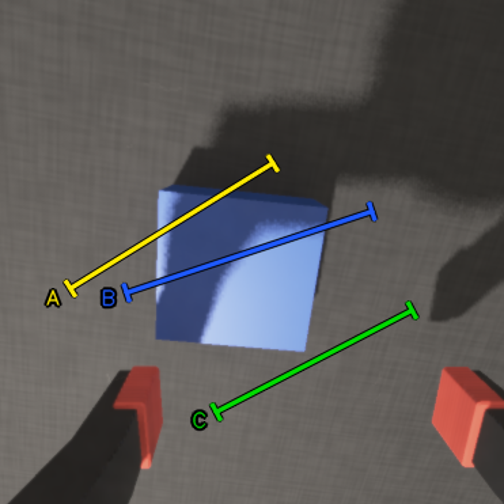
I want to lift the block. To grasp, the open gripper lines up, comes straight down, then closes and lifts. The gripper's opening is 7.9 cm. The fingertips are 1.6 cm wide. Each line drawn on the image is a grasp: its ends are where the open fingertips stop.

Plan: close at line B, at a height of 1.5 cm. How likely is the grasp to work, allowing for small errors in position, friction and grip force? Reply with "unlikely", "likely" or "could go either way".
likely
